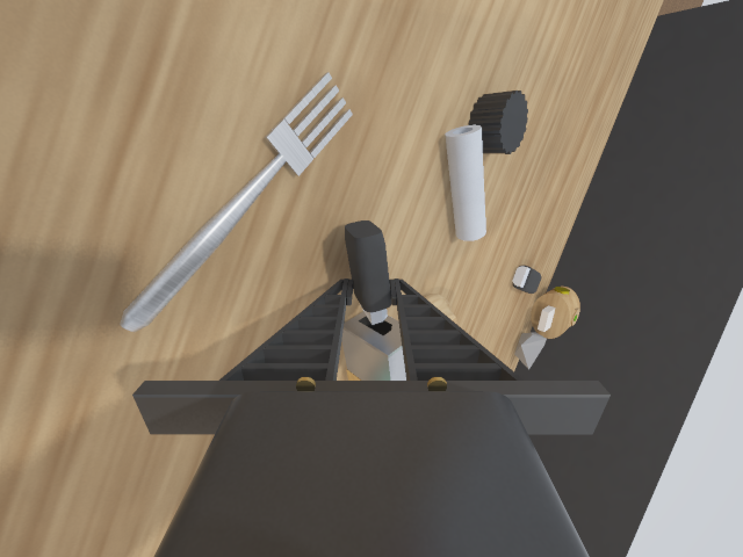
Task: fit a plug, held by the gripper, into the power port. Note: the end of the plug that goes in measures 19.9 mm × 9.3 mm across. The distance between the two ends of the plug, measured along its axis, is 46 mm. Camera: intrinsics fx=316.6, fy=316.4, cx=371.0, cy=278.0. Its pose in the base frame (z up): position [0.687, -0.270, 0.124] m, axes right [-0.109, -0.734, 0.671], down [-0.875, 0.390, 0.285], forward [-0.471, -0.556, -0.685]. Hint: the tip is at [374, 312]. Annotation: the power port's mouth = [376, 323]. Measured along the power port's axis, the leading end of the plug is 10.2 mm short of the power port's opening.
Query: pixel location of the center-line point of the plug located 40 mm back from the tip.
[364, 240]
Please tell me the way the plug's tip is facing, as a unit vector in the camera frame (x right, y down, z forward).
[0.12, 0.87, 0.48]
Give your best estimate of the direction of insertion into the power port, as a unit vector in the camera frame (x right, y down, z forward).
[0.11, 0.88, 0.47]
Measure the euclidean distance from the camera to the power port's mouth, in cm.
17.3 cm
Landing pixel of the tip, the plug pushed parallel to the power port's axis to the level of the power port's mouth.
[376, 328]
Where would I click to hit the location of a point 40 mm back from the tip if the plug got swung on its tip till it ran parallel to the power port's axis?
[365, 239]
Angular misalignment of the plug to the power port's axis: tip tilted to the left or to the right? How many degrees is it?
Right, 1°
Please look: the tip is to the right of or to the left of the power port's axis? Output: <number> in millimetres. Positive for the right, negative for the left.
-0.5
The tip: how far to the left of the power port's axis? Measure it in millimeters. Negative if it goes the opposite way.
+0.5
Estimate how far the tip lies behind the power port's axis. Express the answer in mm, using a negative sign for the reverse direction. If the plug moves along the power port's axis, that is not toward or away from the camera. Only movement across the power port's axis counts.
-3.7
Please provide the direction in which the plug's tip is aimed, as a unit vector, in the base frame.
[-1.00, -0.01, 0.00]
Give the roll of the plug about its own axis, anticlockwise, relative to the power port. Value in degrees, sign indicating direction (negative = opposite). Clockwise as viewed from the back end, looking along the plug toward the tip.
-23
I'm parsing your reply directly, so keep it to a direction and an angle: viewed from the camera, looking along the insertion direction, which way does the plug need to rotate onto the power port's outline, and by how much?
counterclockwise 23°
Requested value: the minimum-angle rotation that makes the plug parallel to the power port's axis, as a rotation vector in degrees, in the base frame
[0, 0, -1]
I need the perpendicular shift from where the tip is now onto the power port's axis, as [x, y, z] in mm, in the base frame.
[0.0, -2.7, -2.6]
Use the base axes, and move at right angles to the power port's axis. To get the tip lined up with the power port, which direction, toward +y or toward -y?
-y
